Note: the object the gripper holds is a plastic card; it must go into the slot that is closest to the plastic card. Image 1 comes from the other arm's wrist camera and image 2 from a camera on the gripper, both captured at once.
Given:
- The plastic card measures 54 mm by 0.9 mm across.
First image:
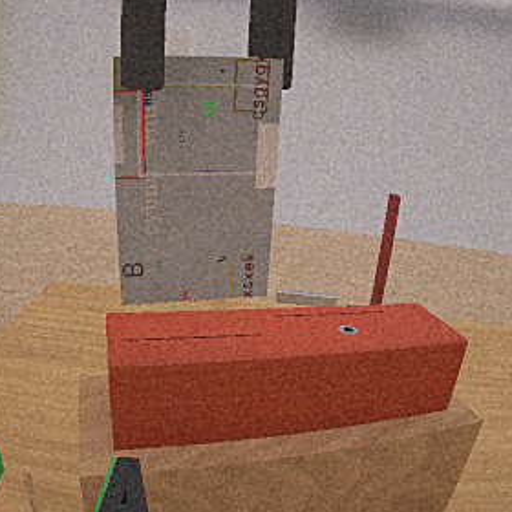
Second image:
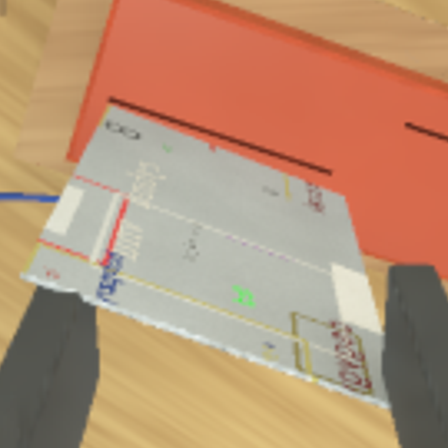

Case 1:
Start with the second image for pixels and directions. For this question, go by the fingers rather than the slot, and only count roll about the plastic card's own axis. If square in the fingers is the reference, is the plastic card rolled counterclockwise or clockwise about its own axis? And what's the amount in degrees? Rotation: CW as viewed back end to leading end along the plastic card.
Clockwise, 22.2 deg
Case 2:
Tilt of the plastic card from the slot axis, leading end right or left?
Right
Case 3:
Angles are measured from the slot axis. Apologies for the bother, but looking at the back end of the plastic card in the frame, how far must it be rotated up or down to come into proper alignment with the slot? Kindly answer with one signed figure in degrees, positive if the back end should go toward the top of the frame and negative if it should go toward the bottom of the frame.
+3.5°
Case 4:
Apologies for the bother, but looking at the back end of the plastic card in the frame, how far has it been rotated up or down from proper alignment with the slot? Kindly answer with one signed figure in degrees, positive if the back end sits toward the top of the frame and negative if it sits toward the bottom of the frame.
-3.5°
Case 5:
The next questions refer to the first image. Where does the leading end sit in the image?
[195, 300]
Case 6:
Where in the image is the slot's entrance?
[193, 337]
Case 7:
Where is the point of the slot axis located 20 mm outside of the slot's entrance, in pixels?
[196, 288]
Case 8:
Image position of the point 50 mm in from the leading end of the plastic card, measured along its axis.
[197, 165]
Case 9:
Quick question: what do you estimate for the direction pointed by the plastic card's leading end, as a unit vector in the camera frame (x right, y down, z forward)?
[-0.05, 0.89, 0.46]
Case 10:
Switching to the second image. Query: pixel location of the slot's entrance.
[223, 137]
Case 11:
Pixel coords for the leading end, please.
[228, 153]
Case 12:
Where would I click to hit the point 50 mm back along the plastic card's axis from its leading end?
[223, 242]
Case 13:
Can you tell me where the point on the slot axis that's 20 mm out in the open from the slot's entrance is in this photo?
[229, 158]
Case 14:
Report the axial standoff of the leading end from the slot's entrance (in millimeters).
15 mm
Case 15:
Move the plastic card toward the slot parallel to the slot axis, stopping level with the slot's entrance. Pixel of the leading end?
[223, 137]
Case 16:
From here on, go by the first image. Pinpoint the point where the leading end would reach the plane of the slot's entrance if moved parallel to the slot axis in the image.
[193, 337]
